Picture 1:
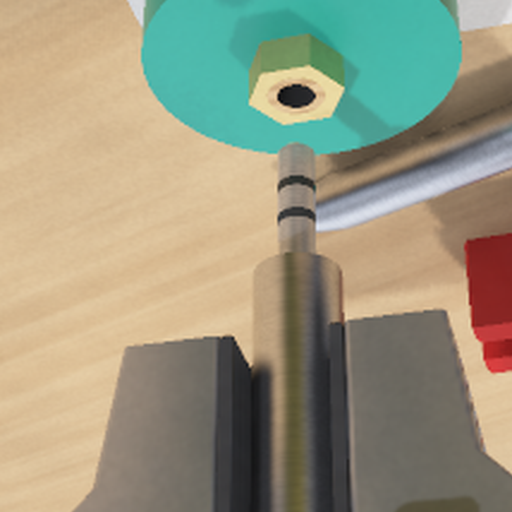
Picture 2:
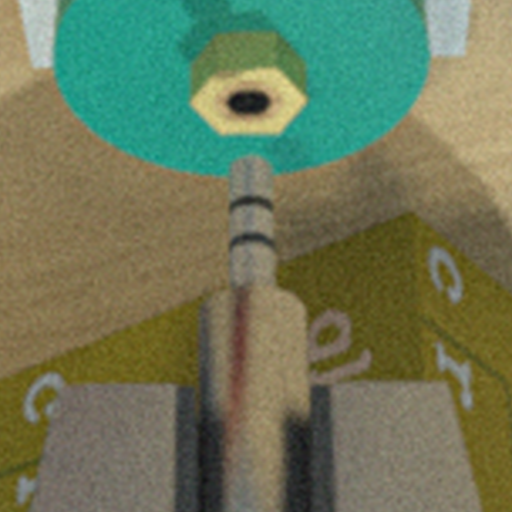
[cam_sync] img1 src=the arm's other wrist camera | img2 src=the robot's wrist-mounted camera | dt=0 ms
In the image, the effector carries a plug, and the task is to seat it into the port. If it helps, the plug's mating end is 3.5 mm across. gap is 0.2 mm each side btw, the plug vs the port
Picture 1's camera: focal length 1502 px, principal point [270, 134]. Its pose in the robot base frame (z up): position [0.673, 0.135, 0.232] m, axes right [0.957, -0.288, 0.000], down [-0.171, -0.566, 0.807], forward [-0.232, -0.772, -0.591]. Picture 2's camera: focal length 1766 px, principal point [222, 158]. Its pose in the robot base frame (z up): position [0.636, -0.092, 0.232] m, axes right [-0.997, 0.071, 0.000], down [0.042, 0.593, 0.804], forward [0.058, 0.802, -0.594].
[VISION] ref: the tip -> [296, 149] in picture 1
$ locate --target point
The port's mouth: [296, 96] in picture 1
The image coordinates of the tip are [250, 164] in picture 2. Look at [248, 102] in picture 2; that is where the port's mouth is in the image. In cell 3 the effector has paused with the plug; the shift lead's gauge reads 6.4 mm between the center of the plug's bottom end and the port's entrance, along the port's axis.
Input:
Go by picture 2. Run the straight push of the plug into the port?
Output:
Yes. It's lined up and straight, so slide it straight in.
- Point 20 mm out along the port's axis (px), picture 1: [298, 272]
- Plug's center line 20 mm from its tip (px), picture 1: [298, 335]
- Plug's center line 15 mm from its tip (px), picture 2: [252, 325]
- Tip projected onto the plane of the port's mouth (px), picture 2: [249, 102]
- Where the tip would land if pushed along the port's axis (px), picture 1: [295, 96]
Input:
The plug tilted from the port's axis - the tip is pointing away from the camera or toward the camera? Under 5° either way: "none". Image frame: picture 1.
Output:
none
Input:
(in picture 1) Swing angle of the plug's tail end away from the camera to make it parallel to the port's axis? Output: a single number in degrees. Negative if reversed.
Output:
0
